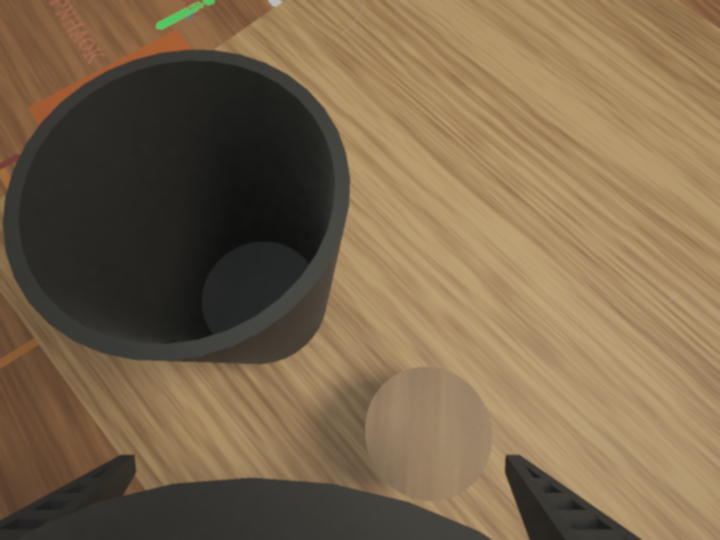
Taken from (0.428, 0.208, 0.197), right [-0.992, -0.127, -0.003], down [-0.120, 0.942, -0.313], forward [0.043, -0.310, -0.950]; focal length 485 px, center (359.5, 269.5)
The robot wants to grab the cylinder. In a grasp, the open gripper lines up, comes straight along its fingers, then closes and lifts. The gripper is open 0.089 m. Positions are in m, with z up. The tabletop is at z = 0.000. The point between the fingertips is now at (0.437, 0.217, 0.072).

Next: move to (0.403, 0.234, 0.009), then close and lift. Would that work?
No

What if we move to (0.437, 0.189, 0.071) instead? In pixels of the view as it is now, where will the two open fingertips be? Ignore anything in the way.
(165, 348) and (508, 348)

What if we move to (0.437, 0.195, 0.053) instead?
(184, 378) and (489, 378)
